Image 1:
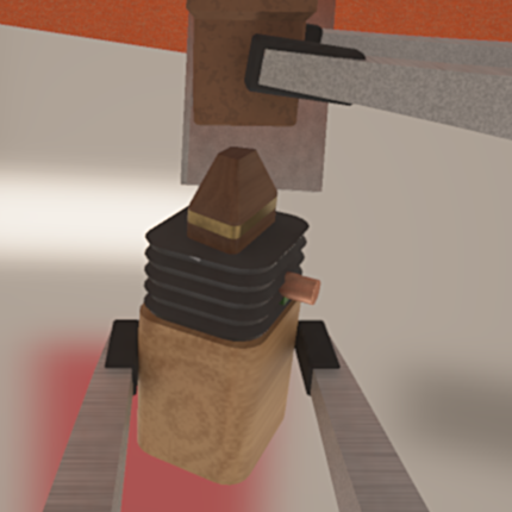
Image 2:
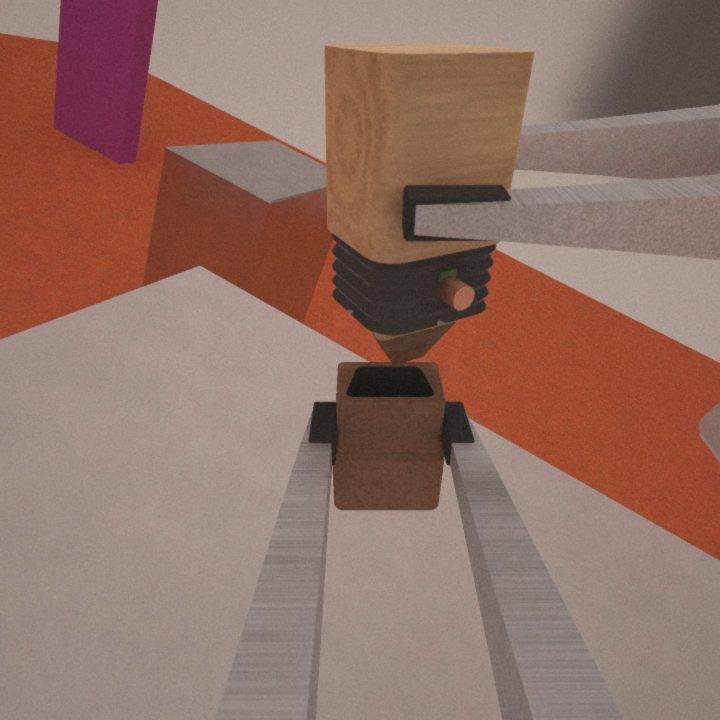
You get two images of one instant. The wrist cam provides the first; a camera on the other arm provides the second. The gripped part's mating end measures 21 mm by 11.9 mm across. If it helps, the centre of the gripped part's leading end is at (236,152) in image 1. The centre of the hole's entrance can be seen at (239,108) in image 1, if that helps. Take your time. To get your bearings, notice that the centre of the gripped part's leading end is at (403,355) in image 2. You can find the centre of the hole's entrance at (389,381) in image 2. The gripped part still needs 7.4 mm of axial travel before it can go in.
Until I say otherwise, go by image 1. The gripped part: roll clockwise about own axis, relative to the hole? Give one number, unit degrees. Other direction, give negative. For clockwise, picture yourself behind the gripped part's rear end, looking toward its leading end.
-28

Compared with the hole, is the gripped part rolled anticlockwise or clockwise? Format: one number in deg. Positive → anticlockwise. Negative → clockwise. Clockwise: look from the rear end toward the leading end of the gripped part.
+28

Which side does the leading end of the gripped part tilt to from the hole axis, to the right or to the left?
Right

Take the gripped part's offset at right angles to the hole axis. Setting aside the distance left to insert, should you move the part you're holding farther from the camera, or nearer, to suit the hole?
Farther

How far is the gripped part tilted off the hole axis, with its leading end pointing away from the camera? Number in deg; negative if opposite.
+1

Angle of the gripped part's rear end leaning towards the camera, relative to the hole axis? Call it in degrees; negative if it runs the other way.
+1
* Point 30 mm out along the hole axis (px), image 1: (232,252)
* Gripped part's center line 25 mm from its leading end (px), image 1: (226,271)
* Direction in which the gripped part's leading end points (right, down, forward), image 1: [0.05, -0.90, -0.44]
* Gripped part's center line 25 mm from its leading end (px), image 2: (411,260)
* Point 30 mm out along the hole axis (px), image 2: (393,272)
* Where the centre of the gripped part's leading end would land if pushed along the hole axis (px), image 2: (402,379)
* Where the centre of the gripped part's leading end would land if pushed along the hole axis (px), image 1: (238,112)
